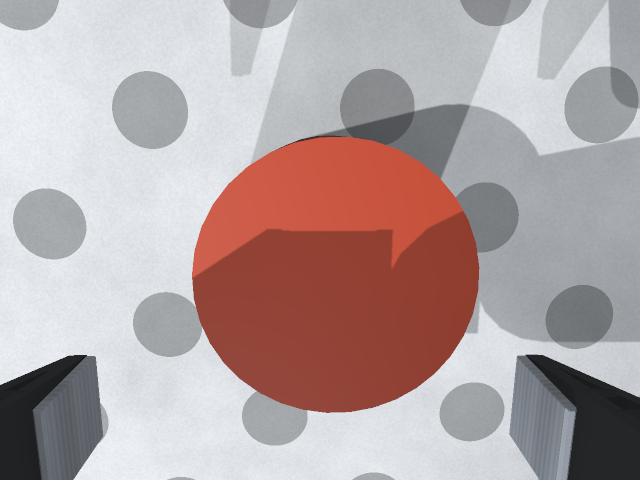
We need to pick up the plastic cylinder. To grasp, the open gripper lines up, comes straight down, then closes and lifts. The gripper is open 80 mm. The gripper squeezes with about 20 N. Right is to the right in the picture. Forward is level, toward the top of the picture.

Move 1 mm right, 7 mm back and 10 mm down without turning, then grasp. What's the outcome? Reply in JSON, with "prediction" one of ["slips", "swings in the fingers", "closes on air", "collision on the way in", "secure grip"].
{"prediction": "slips"}
